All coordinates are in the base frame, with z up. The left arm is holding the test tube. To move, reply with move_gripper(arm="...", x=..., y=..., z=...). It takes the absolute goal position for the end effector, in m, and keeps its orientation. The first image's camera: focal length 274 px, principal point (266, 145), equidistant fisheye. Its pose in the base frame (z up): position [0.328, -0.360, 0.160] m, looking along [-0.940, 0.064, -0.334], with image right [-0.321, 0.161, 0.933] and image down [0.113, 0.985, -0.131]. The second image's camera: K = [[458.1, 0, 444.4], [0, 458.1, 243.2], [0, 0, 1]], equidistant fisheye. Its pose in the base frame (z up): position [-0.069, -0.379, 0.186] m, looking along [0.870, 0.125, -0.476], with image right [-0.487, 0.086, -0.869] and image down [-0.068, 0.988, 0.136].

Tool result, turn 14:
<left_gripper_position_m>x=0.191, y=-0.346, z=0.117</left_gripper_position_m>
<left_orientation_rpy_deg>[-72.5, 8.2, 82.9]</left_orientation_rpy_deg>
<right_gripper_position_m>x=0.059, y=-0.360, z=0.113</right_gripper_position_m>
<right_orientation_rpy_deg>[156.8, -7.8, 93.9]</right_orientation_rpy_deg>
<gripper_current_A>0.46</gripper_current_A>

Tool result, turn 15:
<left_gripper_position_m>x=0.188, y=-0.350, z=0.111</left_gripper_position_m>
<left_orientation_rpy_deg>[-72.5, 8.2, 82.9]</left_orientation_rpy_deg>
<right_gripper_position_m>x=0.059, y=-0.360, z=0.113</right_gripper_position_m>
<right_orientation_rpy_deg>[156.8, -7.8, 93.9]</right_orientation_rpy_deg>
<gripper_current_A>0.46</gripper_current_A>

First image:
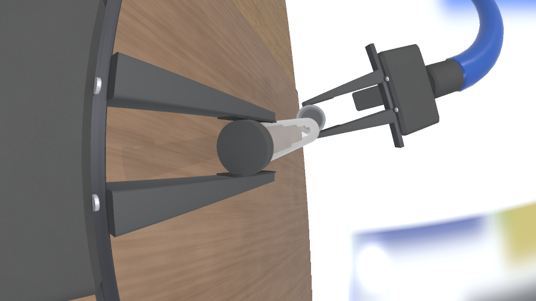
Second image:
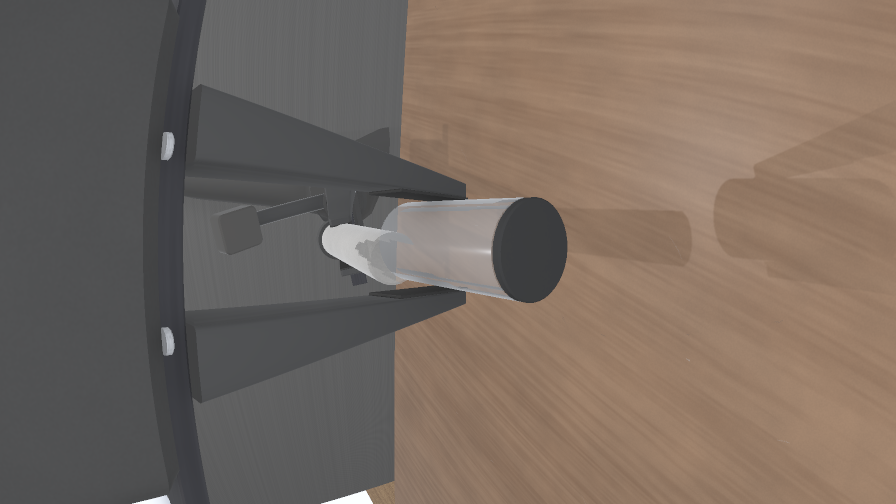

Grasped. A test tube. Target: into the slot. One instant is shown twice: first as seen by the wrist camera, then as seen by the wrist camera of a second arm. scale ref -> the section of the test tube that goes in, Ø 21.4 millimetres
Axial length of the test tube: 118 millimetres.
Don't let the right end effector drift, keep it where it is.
move_gripper(arm="right", x=0.059, y=-0.360, z=0.113)

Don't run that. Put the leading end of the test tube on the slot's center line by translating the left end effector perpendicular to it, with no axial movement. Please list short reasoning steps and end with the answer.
Now at x=0.188, y=-0.350, z=0.111
Move by x=-0.001, y=-0.009, z=0.004
x: 0.188 - 0.001 = 0.187
y: -0.350 - 0.009 = -0.359
z: 0.111 + 0.004 = 0.115
So: move_gripper(arm="left", x=0.187, y=-0.359, z=0.115)
